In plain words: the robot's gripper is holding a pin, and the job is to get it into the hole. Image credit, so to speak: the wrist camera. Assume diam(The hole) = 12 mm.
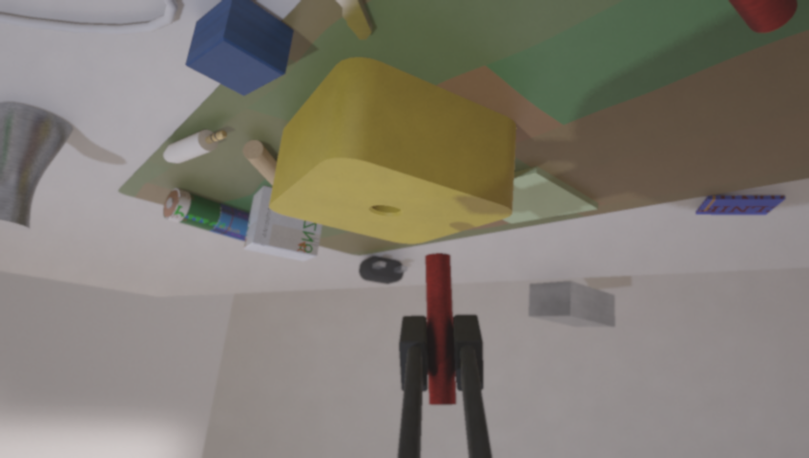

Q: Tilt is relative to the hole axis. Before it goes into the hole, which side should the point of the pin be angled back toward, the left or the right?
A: It should be angled back toward the right.
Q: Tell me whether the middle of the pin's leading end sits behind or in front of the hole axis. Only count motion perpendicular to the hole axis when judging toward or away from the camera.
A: in front
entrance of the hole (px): (385, 210)
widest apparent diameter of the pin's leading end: 26 px
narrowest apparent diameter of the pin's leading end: 6 px
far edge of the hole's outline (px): (386, 215)
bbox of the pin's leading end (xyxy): [425, 253, 450, 258]
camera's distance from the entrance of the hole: 19.7 cm
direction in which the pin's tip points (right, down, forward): [-0.01, -0.96, 0.28]
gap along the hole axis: 17.1 mm
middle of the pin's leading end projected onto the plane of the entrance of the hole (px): (441, 214)
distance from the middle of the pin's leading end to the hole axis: 22.6 mm
